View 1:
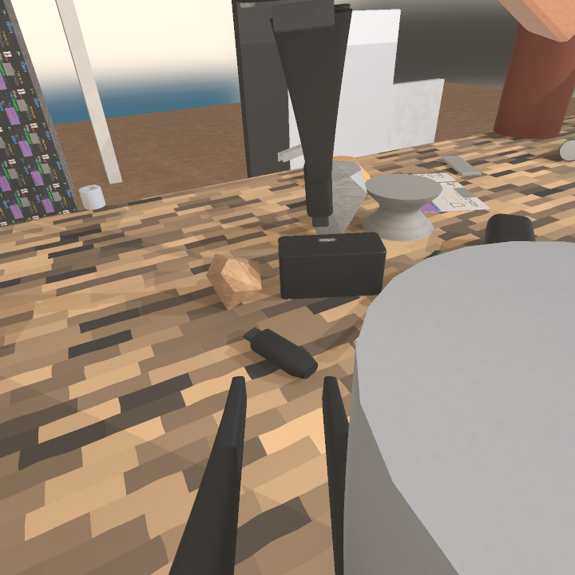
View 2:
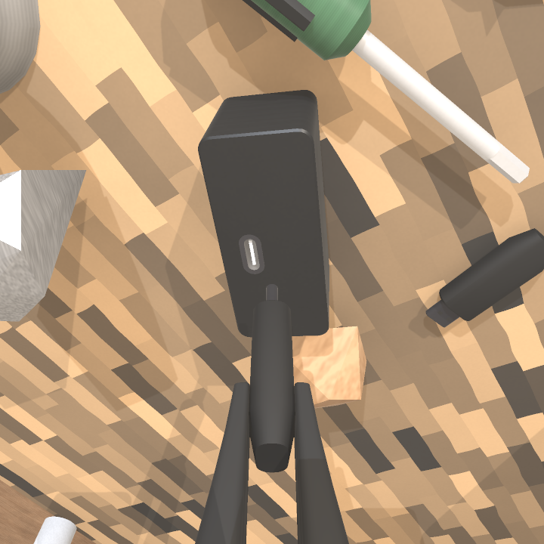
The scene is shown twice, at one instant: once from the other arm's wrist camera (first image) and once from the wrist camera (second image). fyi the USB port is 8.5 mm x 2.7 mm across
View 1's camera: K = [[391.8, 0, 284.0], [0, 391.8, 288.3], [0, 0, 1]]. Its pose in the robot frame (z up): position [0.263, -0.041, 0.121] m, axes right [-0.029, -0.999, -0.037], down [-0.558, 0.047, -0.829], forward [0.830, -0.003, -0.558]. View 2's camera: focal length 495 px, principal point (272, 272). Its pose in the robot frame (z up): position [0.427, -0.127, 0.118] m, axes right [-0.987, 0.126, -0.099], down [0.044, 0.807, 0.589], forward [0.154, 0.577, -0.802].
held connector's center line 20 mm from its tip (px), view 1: (318, 188)

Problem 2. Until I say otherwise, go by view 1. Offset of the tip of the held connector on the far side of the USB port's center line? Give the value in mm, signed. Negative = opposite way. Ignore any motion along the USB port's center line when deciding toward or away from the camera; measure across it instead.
-6

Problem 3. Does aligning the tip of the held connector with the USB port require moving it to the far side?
yes
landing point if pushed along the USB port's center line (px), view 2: (276, 268)

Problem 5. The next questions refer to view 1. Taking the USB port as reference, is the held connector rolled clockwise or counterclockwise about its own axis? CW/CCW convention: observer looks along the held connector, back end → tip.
clockwise

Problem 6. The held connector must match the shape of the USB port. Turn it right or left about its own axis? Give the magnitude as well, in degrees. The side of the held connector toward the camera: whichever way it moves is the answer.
right, 7°
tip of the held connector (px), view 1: (320, 225)
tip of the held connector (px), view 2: (272, 297)
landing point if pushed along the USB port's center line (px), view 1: (320, 244)

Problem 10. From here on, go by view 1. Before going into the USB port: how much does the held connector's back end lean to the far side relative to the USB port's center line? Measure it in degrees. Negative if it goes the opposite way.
-6

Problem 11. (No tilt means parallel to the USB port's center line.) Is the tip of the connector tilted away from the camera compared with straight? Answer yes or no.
yes
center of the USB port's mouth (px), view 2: (251, 254)
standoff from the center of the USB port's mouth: 11 mm
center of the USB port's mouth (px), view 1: (327, 239)

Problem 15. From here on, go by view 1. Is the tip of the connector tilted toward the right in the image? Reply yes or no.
yes
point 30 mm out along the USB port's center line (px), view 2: (229, 348)

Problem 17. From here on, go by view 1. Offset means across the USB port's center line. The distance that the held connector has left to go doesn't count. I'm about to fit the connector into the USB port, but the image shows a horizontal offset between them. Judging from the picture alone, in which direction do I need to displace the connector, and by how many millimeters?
Right, 4 mm.

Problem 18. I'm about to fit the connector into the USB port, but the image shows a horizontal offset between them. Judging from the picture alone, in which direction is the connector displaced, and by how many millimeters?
Left, 4 mm.
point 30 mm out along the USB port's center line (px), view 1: (328, 184)
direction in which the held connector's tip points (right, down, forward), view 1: [0.10, 0.77, 0.63]
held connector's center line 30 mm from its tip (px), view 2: (272, 419)

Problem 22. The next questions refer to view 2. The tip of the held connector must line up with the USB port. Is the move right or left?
left

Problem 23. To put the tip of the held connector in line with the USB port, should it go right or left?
left
